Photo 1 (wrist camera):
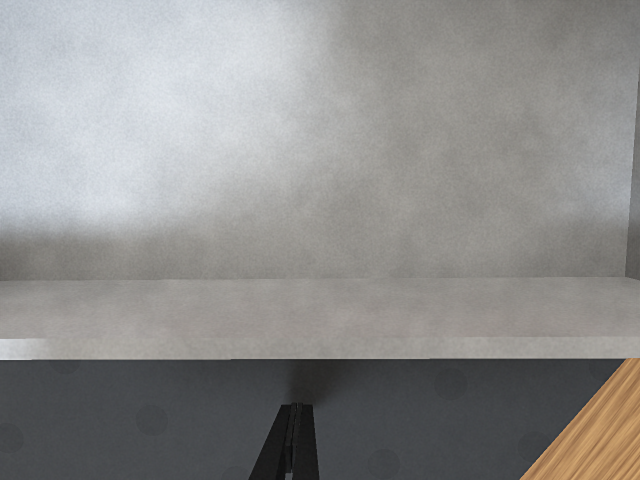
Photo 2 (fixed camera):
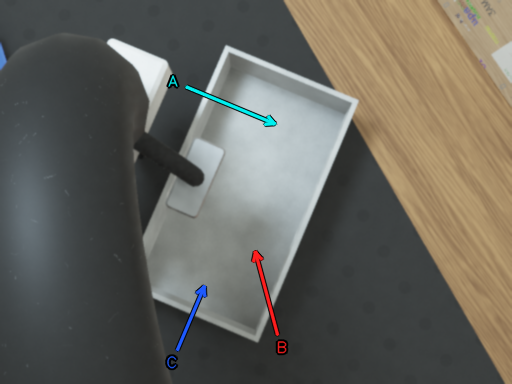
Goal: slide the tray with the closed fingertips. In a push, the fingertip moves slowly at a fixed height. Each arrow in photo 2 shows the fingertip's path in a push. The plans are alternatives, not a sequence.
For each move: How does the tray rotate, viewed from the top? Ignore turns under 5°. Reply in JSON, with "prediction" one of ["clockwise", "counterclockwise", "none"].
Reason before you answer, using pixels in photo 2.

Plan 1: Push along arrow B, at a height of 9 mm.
Center of mass: [242, 195]
Path: [277, 334] to [255, 252]
Looking along the push, its line passes 2 mm left of the center of mass.
The fingertip meets that side 52° from head-on, so it slides along it, and the force ends up left of the center of mass.
That turns it clockwise.
Answer: {"prediction": "clockwise"}

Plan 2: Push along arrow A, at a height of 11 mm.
Center of mass: [242, 195]
Path: [186, 87] to [274, 123]
Looking along the push, its line passes 70 mm left of the center of mass.
Pushing on the left turns it clockwise.
Answer: {"prediction": "clockwise"}
